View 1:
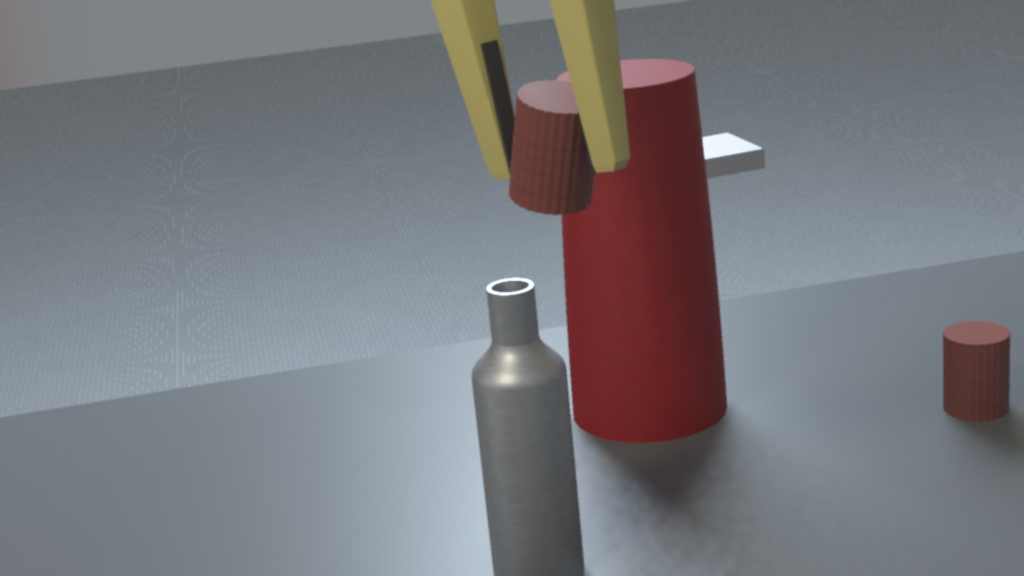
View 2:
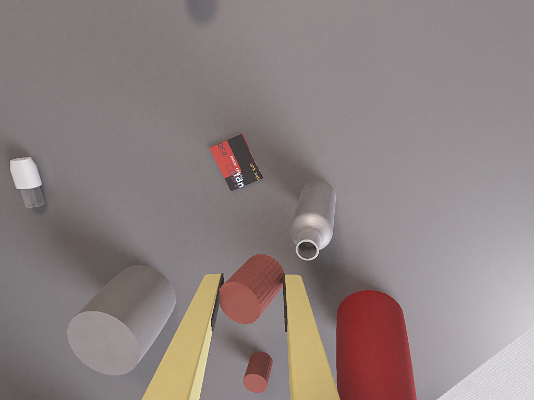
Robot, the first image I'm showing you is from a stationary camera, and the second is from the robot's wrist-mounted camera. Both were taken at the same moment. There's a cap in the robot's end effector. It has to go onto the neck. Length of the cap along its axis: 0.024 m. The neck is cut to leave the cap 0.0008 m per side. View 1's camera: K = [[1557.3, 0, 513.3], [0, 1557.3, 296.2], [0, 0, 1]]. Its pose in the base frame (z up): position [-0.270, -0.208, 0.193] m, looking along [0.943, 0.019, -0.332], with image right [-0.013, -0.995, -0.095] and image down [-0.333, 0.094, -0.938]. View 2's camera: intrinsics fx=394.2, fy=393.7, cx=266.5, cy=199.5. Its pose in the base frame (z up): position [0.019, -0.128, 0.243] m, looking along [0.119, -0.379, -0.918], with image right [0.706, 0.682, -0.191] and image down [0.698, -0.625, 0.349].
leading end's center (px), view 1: (550,196)
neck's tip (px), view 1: (510,286)
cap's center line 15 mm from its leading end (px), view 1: (556,133)
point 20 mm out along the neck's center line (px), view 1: (501,203)
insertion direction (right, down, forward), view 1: [0.10, 0.94, 0.33]
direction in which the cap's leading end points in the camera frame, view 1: [-0.08, 0.87, 0.49]
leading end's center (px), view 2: (265,273)
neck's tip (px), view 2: (307,250)
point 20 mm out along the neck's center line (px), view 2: (302,271)
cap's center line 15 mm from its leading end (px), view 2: (249,291)
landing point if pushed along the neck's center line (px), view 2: (274,247)
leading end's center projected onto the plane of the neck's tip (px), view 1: (559,297)

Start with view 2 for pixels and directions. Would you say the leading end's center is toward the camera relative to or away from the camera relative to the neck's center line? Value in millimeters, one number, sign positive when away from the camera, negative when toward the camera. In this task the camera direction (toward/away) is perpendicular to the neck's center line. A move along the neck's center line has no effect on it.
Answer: 3.8

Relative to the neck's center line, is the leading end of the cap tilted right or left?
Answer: right

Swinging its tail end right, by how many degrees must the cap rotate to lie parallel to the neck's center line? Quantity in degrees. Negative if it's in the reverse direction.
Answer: 14

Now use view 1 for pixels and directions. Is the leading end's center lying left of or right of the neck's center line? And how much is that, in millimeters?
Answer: right, 11.0 mm
